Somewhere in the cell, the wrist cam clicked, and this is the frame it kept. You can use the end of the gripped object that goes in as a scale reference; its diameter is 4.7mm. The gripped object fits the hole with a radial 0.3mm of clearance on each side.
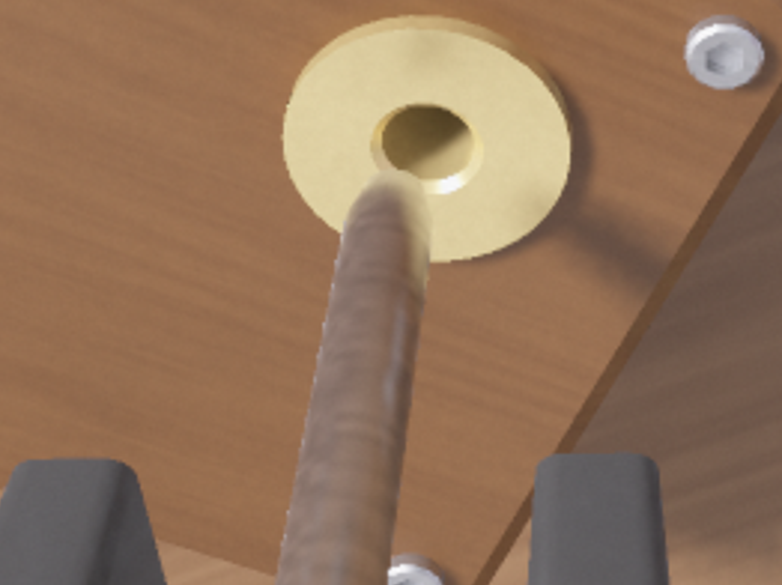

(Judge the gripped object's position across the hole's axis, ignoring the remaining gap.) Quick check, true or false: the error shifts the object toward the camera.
True
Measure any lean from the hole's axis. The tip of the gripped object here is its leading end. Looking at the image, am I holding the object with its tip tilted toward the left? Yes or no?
Yes
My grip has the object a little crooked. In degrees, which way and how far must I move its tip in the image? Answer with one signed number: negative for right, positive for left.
-2°
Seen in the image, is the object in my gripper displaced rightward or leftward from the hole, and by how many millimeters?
Leftward, 1.3 mm
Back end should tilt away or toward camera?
toward
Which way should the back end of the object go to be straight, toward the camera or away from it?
Toward the camera, by 2°.
